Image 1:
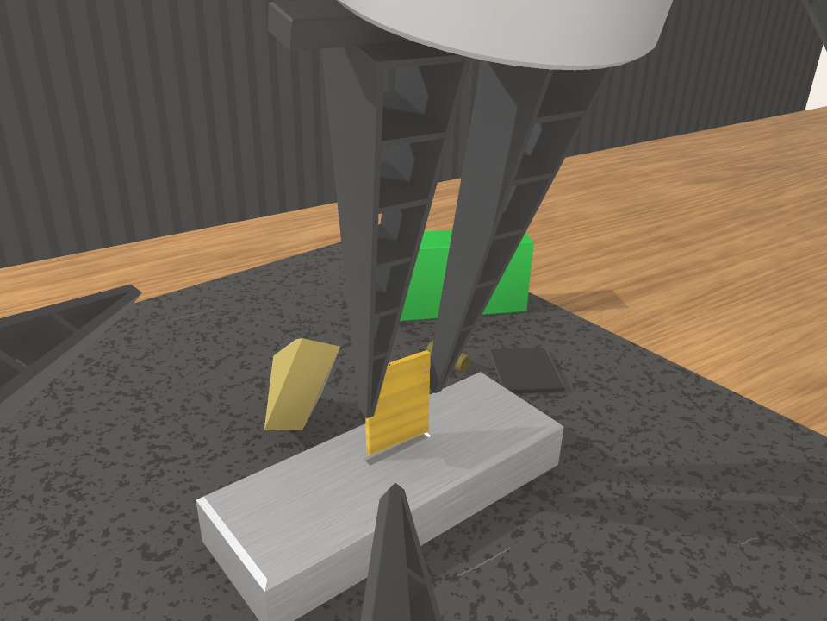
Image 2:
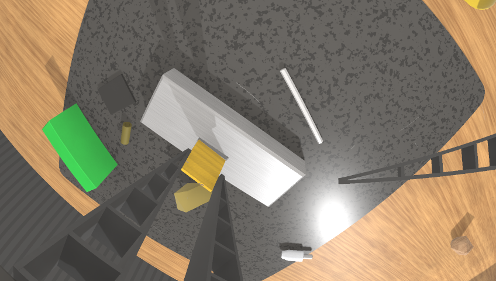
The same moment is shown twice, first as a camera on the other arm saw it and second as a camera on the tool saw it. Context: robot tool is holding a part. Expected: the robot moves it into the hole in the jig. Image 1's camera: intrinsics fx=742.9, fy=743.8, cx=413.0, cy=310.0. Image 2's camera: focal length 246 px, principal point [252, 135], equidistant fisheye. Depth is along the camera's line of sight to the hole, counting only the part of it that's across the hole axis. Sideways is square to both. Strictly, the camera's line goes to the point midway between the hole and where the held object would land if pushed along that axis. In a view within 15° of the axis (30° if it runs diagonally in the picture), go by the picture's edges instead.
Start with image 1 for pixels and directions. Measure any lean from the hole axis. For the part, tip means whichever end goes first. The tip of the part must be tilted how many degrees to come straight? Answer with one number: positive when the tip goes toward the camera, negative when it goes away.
-2°
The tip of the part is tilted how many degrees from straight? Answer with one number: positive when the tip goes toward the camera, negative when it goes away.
+2°
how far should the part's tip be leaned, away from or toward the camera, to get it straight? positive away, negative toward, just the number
+2°
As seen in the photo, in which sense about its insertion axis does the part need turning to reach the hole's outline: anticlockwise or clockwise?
anticlockwise
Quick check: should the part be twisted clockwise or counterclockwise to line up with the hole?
counterclockwise
